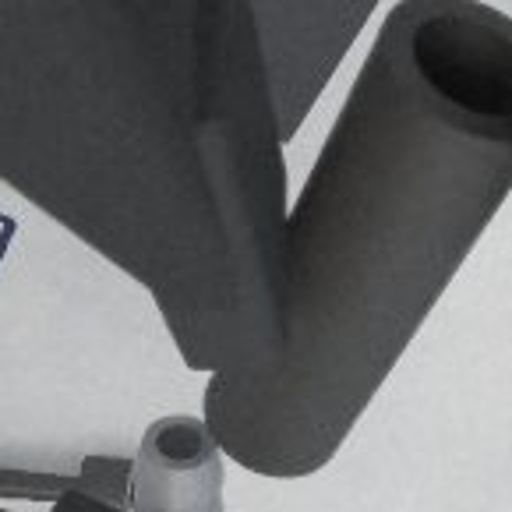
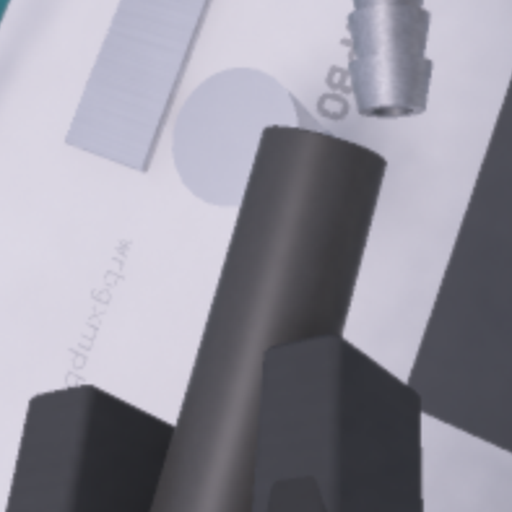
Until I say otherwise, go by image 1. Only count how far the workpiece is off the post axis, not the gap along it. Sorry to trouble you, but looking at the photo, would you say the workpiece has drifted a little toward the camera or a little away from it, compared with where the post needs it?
away

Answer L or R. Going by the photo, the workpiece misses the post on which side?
R

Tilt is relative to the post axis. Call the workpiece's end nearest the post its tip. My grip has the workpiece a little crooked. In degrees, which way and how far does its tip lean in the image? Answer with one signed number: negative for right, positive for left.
14.2°

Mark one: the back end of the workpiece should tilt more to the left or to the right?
left

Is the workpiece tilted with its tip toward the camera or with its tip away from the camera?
It's tilted 7.8° with its tip away from the camera.

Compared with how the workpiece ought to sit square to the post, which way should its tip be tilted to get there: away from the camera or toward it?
Toward it

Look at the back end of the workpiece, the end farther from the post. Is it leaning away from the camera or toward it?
Toward it
